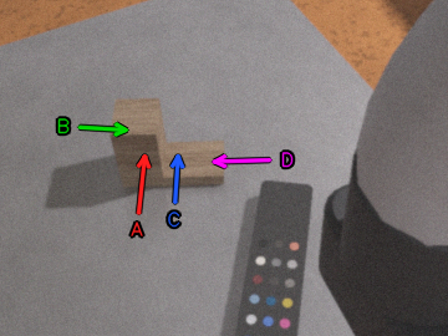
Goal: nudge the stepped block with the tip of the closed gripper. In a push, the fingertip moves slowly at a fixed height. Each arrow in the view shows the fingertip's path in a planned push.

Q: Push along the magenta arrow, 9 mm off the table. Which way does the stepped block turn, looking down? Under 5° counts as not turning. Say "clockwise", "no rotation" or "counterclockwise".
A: no rotation
